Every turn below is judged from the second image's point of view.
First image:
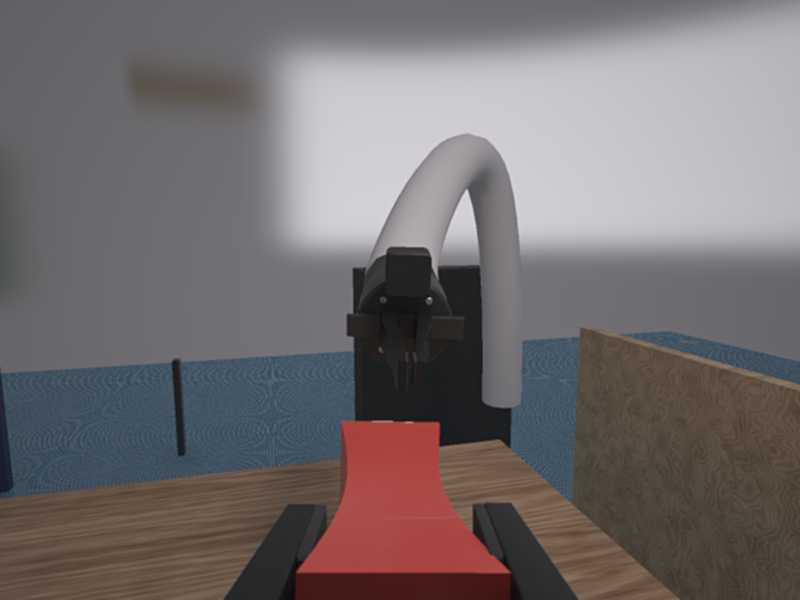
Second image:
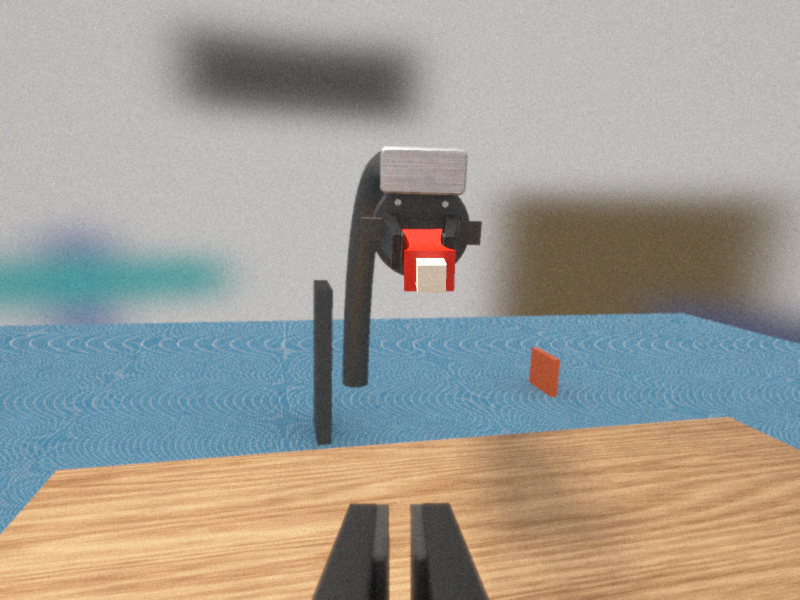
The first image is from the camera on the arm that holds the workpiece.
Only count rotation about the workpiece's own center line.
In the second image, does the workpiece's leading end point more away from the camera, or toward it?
toward
